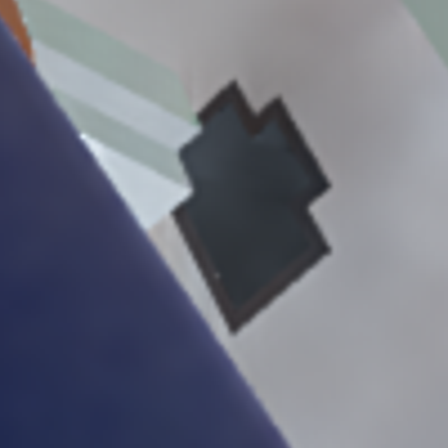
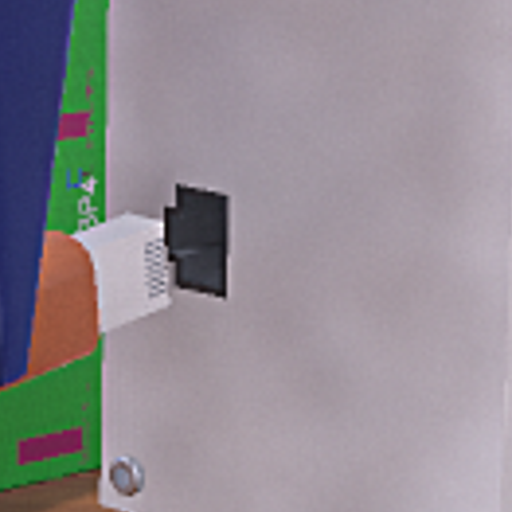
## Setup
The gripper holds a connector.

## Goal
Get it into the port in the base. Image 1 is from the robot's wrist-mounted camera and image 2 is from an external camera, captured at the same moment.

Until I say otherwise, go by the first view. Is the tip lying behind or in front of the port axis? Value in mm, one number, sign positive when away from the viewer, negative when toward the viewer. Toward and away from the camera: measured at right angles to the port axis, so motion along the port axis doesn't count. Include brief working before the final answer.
The first view: tip at (130, 154), port at (233, 203)
The second view: tip at (150, 258), port at (201, 241)
Let g be the gap along the axis, d the offset away from the first view's camera, and s the offset downward in the first view
s ≈ -1.0 mm
In the first view it looks 6.7 mm out along the axis: 0.67 g + 0.74 d = 6.7
In the second view it looks 7.1 mm out along the axis: 0.67 g - 0.24 d - 0.7 s = 7.1
Solving: g = 9.7 mm, d = 0.3 mm
=> 0.3

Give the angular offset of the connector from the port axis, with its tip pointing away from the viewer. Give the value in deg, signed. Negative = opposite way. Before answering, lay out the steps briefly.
If it were straight, the connector would be seen about 45° from end-on
It's seen about 49° from end-on
Its rear end leans 49 - 45 = 4° away from the viewer, so its tip points toward the viewer
=> -4

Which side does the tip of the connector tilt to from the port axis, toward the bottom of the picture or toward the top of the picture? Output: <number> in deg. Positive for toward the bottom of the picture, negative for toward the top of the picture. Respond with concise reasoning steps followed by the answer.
Tip at (130, 154)
10 mm back along its center line: (15, 94)
If it were straight, that would be at (14, 118)
The difference has a component of 22.6 px toward the top of the picture
At about 16.37 px/mm, that's 22.6 / 16.37 = 1.4 mm
Its rear end leans asin(1.4 / 10) = 8° that way, so its tip points toward the bottom of the picture
=> 8

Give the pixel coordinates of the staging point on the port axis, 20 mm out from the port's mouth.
(8, 133)

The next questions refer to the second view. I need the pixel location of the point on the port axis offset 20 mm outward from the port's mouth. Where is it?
(101, 266)

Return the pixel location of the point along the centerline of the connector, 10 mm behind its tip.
(95, 280)

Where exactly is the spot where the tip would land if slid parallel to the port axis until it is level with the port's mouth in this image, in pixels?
(197, 246)

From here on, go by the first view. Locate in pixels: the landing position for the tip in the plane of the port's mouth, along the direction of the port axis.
(234, 188)
